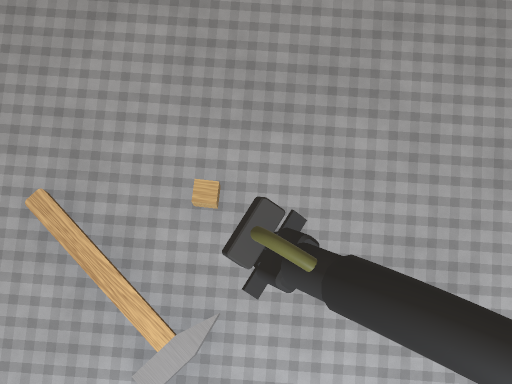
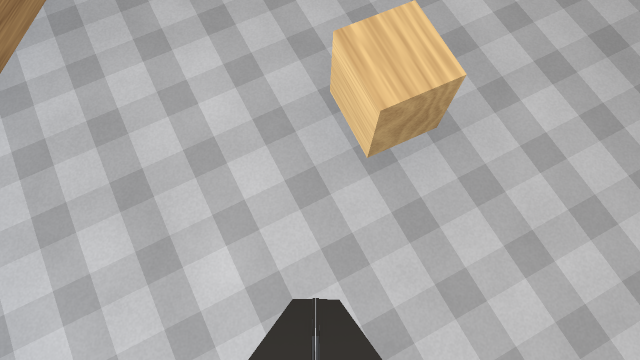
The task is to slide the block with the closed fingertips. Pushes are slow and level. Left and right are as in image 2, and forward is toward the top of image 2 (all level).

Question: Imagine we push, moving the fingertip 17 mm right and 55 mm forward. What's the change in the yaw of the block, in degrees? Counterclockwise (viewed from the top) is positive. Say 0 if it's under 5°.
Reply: 0

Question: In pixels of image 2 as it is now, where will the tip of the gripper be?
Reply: (373, 119)

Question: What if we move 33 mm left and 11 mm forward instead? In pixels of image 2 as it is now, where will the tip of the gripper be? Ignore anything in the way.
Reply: (190, 265)
